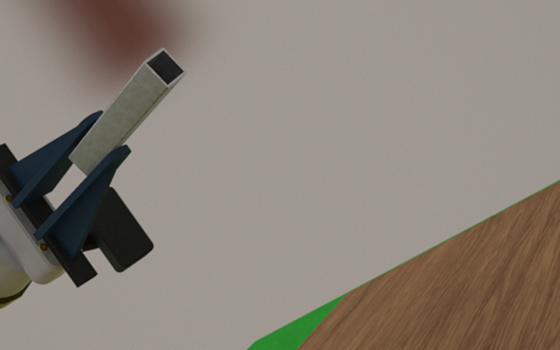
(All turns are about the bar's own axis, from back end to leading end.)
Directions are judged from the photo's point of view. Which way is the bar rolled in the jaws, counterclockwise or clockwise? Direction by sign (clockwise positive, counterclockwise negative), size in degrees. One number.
-12
